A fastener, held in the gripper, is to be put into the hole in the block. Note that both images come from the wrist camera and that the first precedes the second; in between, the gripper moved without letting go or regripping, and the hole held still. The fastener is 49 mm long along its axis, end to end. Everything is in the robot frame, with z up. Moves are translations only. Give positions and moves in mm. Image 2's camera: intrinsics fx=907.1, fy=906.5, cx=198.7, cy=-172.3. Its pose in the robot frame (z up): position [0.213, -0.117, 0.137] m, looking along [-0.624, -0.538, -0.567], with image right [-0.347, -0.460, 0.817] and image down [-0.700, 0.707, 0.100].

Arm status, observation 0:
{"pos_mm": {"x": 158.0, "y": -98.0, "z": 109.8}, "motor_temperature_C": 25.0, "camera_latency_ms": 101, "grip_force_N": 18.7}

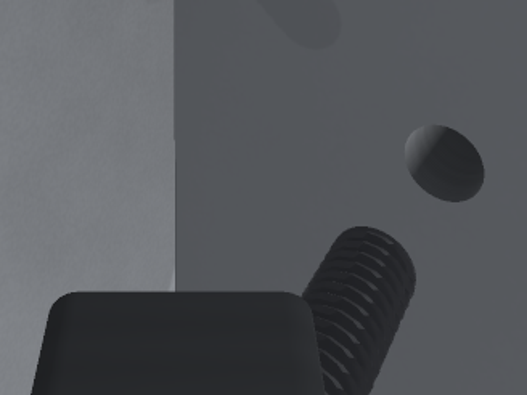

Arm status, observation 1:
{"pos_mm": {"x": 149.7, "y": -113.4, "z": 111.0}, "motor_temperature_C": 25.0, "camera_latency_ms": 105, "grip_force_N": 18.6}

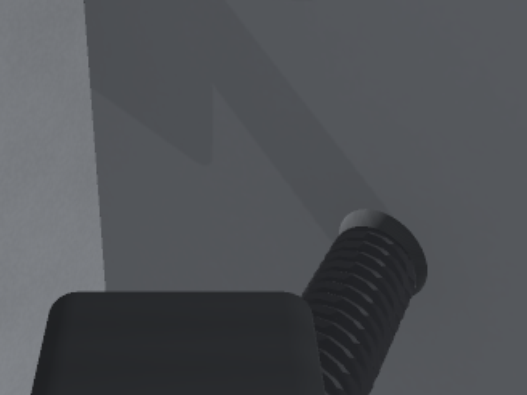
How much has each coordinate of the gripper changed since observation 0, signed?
{"x": -8.3, "y": -15.4, "z": 1.2}
